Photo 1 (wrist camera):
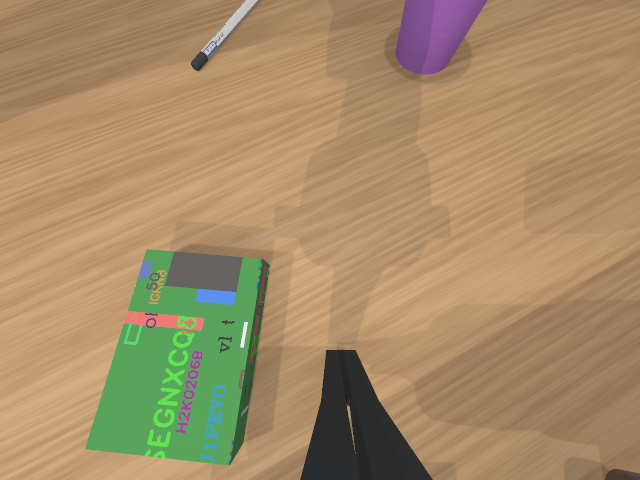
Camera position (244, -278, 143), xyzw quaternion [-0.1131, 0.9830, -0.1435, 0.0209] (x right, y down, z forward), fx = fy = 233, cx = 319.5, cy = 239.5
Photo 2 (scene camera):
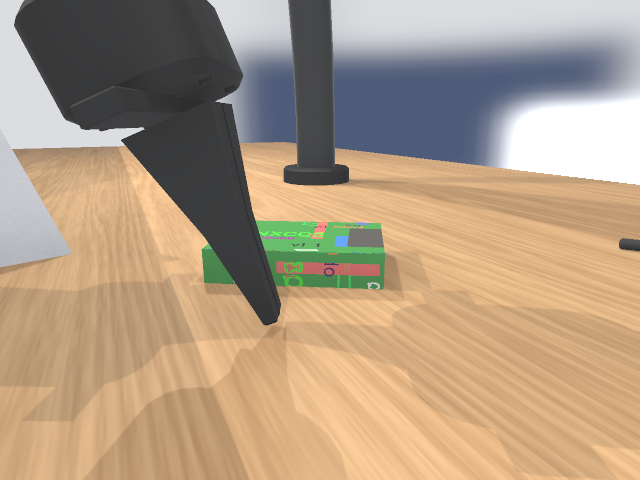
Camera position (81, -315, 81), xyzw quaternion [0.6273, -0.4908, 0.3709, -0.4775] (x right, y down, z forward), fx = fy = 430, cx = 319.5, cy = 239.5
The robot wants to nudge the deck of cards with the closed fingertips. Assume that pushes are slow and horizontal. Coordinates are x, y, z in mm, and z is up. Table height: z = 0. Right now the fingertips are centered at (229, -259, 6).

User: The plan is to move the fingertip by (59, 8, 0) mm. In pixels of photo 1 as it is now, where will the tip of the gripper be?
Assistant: (232, 342)

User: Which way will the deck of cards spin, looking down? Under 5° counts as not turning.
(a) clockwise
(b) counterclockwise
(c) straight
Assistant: c

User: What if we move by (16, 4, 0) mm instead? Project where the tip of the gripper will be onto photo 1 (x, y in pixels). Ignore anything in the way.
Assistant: (310, 354)

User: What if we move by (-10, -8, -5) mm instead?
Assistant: (360, 341)
